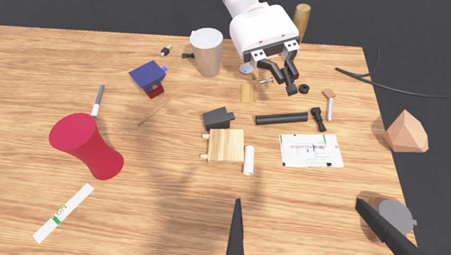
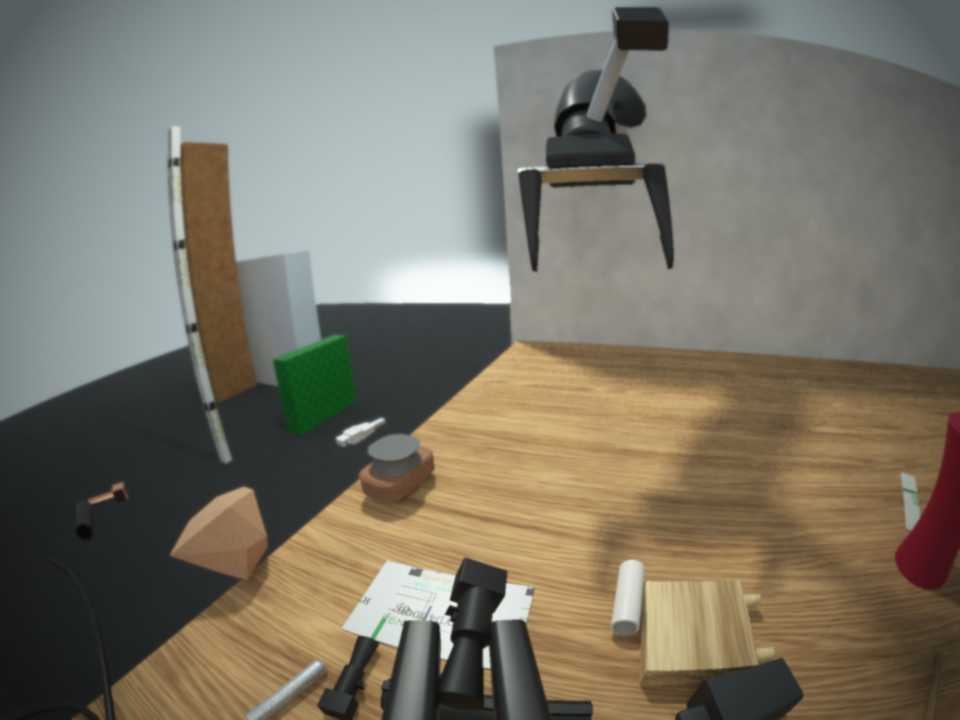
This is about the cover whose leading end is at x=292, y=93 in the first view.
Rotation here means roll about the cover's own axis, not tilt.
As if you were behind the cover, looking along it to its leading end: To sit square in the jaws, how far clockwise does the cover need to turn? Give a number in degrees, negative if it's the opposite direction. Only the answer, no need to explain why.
-19
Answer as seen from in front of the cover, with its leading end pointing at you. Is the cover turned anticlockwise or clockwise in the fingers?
Anticlockwise
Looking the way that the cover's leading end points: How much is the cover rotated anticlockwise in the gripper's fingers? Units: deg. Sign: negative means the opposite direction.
-19
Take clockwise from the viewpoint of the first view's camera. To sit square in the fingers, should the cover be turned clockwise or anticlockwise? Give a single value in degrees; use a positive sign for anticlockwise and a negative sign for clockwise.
-19
